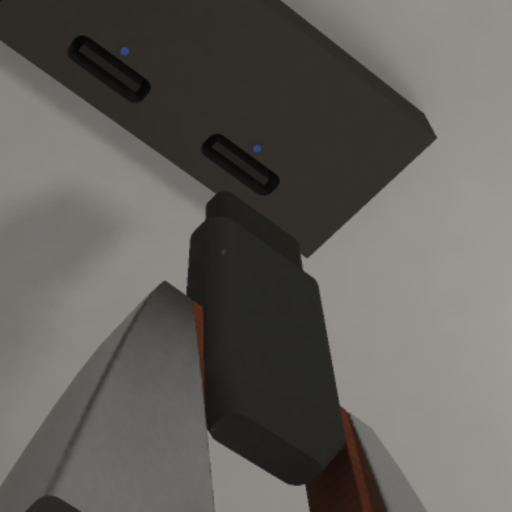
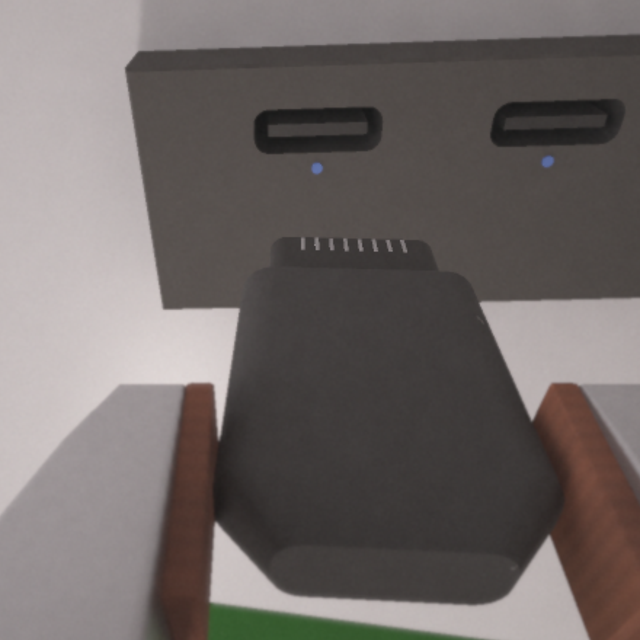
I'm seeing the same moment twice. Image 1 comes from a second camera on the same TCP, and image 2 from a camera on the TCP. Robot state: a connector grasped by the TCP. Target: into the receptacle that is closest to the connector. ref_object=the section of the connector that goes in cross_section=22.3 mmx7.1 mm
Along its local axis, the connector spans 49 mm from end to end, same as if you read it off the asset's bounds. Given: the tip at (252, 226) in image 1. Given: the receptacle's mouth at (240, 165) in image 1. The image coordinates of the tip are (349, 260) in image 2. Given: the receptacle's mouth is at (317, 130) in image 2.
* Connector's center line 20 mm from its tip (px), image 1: (257, 298)
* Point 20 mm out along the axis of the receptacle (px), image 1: (240, 210)
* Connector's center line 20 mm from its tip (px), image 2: (360, 345)
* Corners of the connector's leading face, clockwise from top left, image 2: (270, 235), (434, 239), (425, 285), (269, 280)
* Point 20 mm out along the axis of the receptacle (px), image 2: (327, 172)
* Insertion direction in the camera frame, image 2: [0.00, -0.61, 0.79]
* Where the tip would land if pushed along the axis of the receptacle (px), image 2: (328, 168)
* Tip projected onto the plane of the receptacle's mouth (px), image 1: (251, 142)
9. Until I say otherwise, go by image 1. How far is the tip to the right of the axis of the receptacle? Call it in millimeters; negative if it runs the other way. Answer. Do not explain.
2.8
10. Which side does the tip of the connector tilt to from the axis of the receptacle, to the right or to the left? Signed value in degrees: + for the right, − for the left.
-2
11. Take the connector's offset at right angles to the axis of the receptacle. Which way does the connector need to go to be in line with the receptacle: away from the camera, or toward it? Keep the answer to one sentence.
It needs to go away from the camera.
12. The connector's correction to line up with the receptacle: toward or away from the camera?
Away
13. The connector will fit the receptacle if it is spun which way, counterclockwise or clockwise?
counterclockwise
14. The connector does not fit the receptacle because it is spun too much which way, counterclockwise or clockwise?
clockwise
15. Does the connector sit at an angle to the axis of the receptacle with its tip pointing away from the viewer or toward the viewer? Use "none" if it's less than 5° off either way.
none
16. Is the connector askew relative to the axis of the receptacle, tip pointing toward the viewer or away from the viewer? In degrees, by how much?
2° toward
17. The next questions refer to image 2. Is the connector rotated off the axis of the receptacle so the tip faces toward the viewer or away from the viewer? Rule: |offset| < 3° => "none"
none
